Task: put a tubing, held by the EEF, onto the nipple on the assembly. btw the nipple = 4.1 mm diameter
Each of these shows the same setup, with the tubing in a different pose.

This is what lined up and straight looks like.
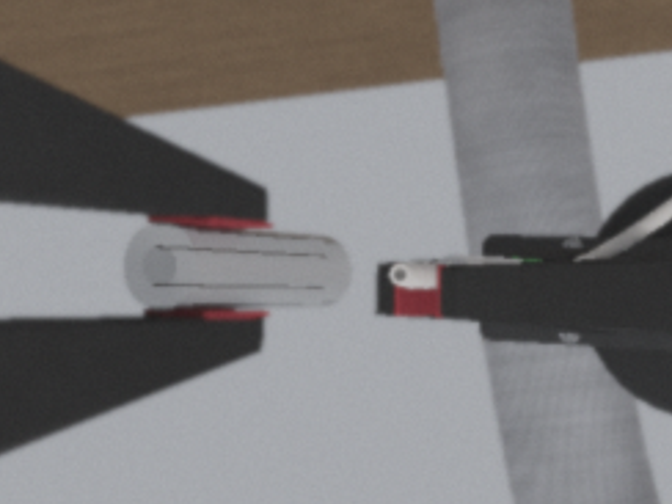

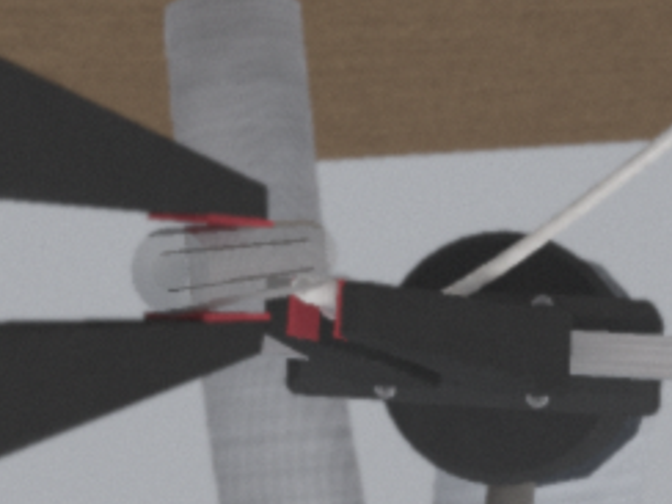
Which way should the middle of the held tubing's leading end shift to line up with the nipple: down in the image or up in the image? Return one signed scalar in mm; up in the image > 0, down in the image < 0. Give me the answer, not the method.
-3.9
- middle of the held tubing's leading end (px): (304, 255)
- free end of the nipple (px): (303, 285)
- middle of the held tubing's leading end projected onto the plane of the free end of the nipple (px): (311, 257)
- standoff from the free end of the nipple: 3.3 mm
